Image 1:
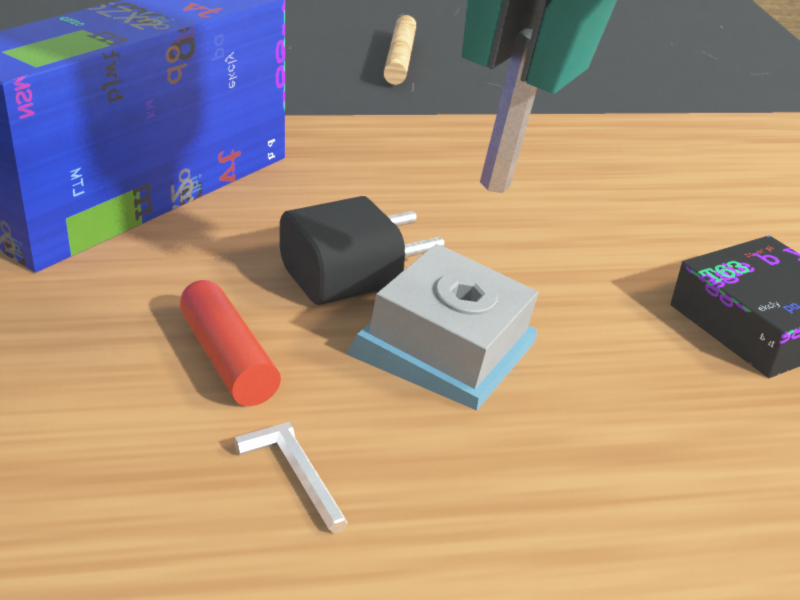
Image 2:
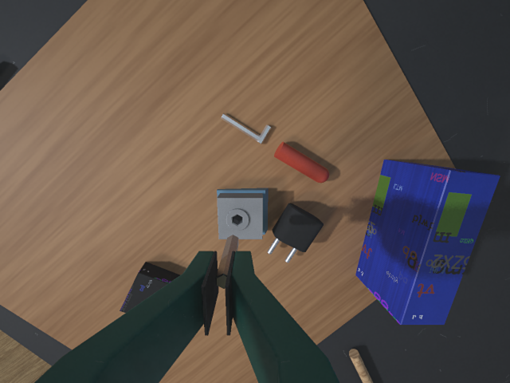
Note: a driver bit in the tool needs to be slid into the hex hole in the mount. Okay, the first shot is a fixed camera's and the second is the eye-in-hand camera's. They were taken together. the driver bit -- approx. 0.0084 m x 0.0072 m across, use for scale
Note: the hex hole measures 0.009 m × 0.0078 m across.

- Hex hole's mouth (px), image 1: [467, 290]
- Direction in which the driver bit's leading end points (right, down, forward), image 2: [0.00, -0.26, 0.97]
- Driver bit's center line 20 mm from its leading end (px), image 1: [511, 119]
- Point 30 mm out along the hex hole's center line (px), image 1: [489, 204]
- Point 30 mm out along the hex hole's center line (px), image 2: [234, 236]
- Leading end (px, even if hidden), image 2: [233, 240]
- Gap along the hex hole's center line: 35.8 mm
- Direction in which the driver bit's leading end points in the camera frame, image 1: [-0.16, 0.78, 0.61]
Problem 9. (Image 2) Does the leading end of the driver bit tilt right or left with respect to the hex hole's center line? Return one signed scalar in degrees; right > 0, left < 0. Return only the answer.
0
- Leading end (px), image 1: [494, 186]
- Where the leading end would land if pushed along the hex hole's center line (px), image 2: [237, 220]
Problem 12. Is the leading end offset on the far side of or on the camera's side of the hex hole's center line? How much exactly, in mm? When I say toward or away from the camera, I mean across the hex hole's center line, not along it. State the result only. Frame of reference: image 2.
0.0 mm
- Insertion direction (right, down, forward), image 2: [0.00, -0.26, 0.97]
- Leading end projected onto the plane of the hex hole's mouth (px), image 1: [467, 290]
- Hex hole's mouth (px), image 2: [237, 220]
